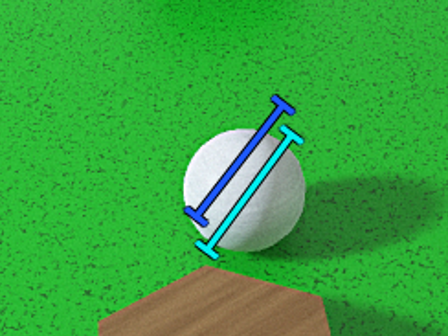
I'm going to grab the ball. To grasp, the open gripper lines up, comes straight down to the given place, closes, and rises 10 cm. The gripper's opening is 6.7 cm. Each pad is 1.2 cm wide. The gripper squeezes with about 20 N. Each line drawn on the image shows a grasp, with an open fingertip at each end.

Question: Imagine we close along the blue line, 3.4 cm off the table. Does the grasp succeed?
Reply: No
